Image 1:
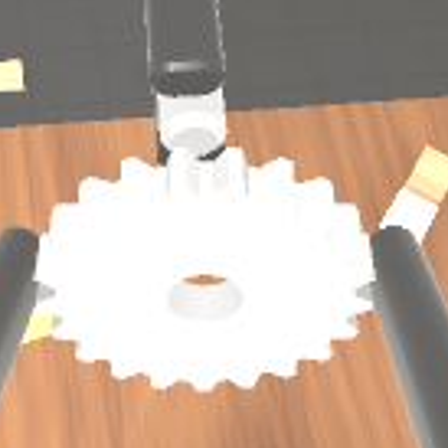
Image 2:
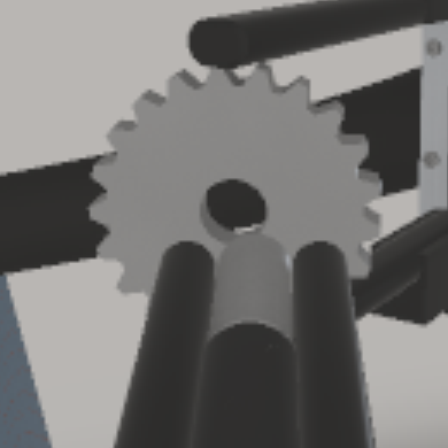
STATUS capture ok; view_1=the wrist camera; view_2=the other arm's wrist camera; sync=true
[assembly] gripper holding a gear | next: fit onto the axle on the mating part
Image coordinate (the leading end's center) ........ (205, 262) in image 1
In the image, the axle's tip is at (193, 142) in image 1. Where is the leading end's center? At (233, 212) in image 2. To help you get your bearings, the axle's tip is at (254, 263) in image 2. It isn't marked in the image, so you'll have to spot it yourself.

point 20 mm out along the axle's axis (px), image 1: (201, 230)
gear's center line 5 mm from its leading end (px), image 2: (236, 204)
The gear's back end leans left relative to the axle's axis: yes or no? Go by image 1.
yes
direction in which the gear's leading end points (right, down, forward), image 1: [-0.02, -0.68, 0.74]
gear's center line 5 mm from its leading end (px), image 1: (205, 285)
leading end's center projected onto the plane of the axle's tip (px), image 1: (196, 157)
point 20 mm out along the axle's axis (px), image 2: (256, 220)
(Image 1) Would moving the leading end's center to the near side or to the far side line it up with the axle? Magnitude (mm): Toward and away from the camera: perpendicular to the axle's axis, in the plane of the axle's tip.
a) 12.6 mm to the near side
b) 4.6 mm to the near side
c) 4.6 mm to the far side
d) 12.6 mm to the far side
b
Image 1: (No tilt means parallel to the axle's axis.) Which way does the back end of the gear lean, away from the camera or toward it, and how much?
Toward the camera, 5 degrees.
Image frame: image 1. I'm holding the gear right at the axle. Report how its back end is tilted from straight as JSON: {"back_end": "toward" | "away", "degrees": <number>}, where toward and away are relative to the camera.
{"back_end": "toward", "degrees": 5}
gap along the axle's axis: 23.7 mm
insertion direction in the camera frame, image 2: [0.00, 0.26, -0.96]
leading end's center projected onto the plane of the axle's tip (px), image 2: (228, 261)
